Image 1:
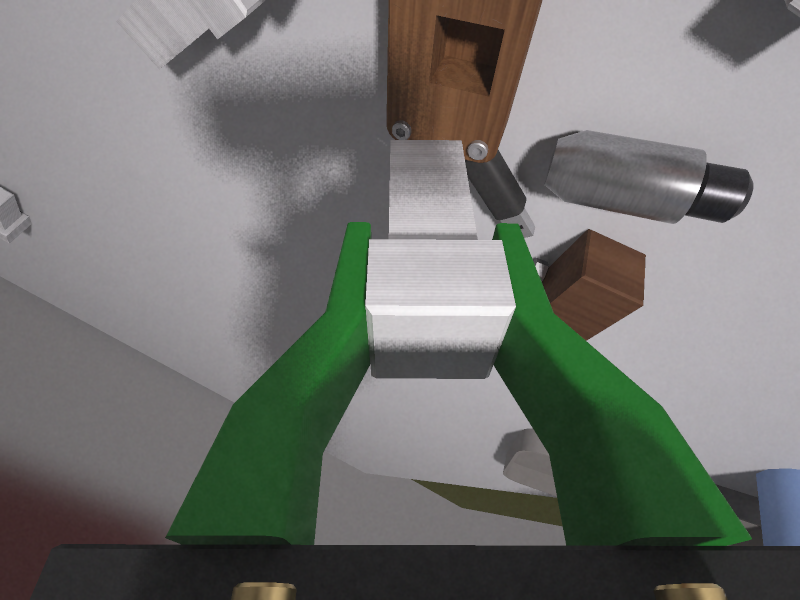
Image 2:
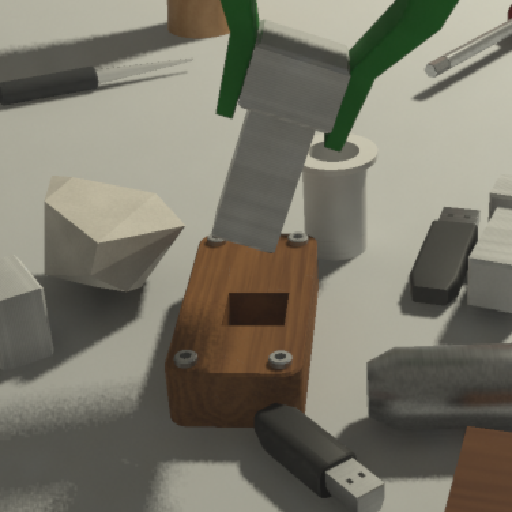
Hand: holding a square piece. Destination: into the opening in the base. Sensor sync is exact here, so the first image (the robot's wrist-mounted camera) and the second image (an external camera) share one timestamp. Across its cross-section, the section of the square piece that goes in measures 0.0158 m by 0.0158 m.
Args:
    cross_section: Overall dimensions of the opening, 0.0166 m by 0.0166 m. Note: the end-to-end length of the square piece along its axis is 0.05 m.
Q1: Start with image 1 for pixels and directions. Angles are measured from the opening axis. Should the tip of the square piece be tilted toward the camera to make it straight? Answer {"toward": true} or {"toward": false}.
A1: {"toward": true}
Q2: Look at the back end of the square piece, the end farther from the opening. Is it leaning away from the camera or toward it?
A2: Toward it
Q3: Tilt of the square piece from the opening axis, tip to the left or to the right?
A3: Left
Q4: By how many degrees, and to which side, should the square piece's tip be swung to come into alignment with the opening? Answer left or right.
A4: 17 degrees, right
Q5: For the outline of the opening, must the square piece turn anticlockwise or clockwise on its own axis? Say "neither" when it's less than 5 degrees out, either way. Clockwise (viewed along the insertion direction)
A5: neither
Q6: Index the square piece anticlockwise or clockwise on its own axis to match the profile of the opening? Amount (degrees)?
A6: 3 degrees clockwise
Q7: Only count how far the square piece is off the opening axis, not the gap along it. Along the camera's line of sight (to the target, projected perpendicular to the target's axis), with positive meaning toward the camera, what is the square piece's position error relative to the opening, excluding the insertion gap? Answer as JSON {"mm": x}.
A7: {"mm": -10.9}
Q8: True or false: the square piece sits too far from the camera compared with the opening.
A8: True
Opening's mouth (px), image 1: [464, 58]
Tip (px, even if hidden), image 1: [423, 167]
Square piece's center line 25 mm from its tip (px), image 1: [428, 242]
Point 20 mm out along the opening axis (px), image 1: [441, 101]
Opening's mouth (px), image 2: [255, 309]
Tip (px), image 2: [243, 233]
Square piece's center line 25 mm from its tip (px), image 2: [273, 142]
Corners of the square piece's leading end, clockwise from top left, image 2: [218, 214], [271, 229], [269, 253], [214, 237]
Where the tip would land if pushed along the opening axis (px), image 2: [250, 332]
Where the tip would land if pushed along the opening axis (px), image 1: [456, 100]
